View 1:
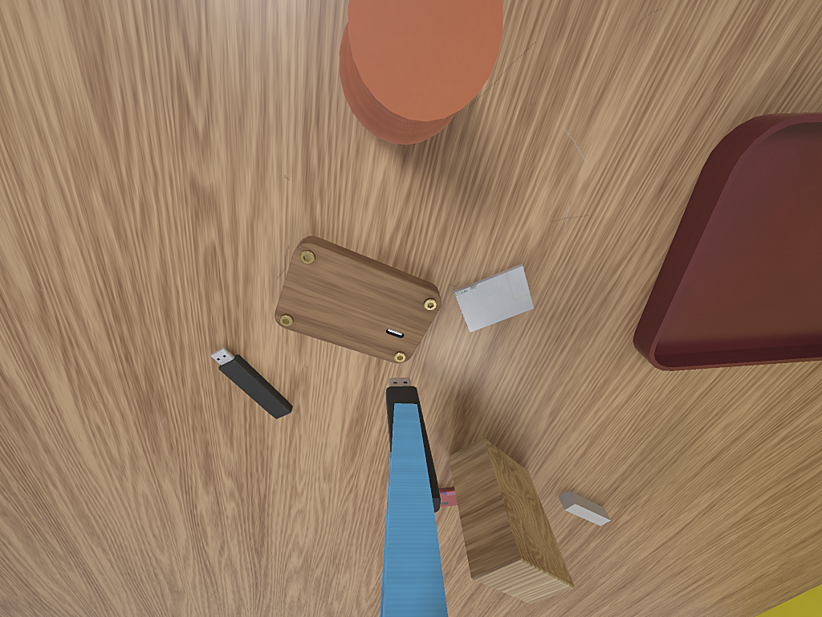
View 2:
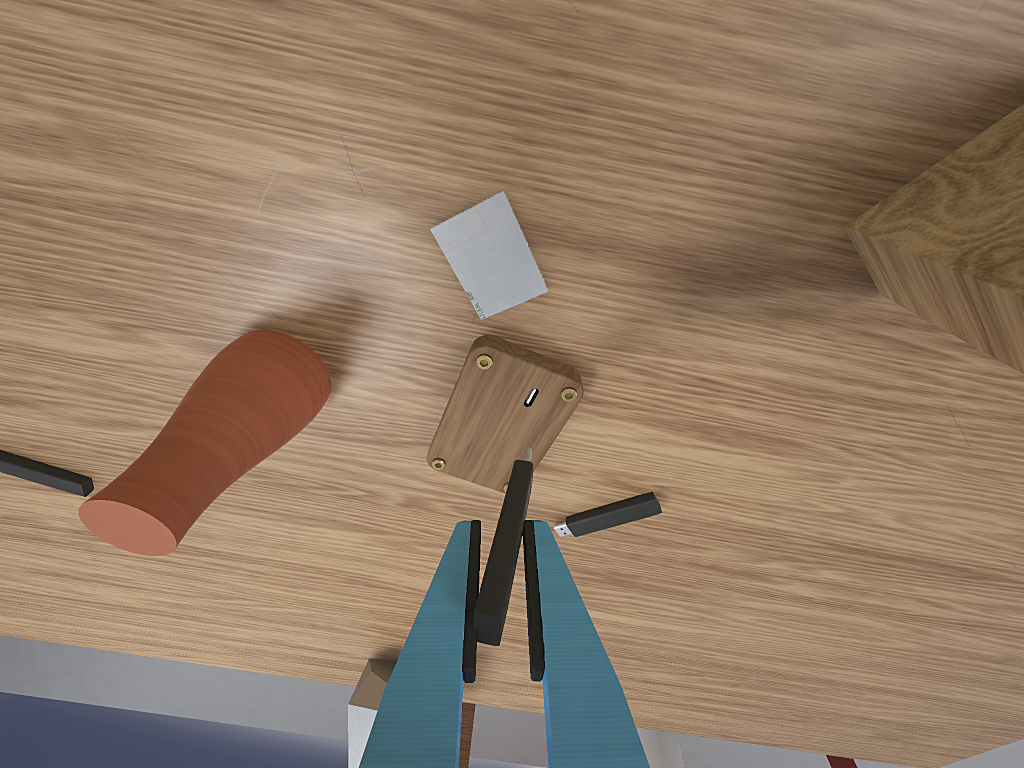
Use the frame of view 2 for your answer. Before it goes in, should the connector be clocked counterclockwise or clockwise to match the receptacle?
clockwise
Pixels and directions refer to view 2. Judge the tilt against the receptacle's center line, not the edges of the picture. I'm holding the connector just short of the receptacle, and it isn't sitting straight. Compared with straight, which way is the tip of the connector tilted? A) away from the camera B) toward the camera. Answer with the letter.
A
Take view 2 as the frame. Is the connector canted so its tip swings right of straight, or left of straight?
Right
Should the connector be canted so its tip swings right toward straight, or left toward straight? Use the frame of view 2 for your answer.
Left
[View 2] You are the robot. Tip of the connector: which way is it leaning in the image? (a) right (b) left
a
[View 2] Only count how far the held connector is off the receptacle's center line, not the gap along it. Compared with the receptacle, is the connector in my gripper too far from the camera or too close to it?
It's too close to the camera.
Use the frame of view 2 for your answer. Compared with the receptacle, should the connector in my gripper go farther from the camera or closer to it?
It should go farther from the camera.
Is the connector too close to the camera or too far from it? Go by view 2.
Too close
